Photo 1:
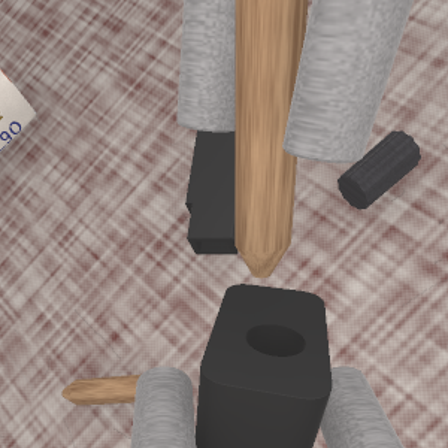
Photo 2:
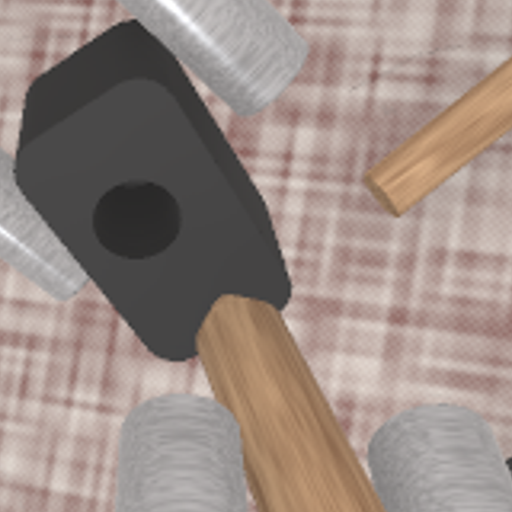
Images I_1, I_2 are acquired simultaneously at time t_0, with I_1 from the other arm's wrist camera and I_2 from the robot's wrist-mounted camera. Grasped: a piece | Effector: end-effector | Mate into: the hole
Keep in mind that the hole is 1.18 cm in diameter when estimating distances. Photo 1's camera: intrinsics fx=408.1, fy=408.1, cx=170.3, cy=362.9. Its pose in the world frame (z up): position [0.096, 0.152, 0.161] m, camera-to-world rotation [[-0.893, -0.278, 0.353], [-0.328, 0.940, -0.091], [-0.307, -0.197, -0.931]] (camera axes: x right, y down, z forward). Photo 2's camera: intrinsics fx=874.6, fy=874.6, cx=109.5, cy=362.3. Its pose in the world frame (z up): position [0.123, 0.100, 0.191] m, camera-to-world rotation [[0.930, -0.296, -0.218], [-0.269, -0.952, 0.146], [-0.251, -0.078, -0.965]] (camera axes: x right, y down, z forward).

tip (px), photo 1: (261, 275)
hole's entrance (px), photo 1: (275, 339)
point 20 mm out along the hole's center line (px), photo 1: (295, 240)
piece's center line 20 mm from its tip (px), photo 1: (265, 174)
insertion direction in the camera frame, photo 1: [-0.02, 0.81, 0.59]
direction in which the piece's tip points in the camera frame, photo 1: [0.08, 0.86, 0.50]
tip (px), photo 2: (226, 306)
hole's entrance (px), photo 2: (137, 221)
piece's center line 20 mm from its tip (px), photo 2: (271, 404)
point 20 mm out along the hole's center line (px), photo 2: (143, 307)
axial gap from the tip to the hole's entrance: 7.1 mm
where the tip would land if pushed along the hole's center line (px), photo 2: (220, 277)
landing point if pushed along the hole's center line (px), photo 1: (256, 304)
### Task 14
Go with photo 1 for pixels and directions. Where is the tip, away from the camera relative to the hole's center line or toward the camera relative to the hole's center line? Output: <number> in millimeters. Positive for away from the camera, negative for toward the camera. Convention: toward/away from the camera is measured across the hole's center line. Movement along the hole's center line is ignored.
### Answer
13.8
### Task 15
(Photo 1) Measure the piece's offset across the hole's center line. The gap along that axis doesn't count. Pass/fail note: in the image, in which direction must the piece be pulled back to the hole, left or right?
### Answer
Right
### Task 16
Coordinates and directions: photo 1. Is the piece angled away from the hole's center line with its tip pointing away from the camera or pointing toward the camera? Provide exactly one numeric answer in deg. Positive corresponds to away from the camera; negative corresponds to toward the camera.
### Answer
-4
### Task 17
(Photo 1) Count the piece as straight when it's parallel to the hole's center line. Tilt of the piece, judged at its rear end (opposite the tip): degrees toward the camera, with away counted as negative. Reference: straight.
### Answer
-4°
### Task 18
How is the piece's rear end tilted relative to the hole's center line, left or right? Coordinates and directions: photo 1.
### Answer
left
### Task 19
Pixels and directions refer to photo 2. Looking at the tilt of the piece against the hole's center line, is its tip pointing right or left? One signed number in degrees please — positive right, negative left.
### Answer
-8
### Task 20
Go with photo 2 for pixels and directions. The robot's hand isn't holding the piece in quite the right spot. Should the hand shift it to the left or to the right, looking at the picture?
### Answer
It should shift it to the left.
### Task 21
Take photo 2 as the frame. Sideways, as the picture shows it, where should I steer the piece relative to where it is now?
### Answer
Further left
